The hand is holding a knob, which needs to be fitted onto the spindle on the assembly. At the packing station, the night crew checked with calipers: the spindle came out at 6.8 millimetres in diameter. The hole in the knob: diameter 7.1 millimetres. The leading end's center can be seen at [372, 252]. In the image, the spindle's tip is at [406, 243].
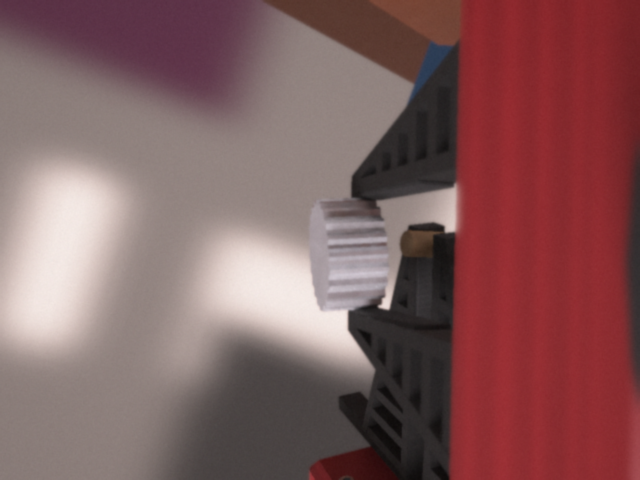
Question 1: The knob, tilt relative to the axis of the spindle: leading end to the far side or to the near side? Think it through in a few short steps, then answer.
If it were straight, the knob would be seen about 62° from end-on
It's seen about 75° from end-on
Its back end leans 75 - 62 = 13° to the far side, so its leading end points to the near side
Answer: Near side

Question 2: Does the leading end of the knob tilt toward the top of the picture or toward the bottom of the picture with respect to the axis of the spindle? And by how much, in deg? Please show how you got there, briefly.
Leading end at [372, 252]
10 mm back along its center line: [333, 254]
If it were straight, that would be at [336, 251]
The difference has a component of 3.4 px toward the bottom of the picture
At about 4.1 px/mm, that's 3.4 / 4.1 = 0.8 mm
Its back end leans asin(0.8 / 10) = 5° that way, so its leading end points toward the top of the picture
Answer: 5° up

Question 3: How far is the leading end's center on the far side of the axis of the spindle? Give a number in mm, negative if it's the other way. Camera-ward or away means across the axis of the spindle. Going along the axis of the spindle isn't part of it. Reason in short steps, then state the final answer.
Leading end at [372, 252], spindle at [406, 243]
Gap along the axis ≈ 10.6 mm
Pushed straight on, it lands at [409, 253]
Its miss has a component of 3.1 px to the near side
Scale that way ≈ 2.04 px/mm
Offset = 3.1 / 2.04 = 1.5 mm
Answer: -1.5
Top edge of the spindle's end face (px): [406, 230]
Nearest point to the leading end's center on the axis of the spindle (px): [370, 242]
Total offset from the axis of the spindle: 3.0 mm
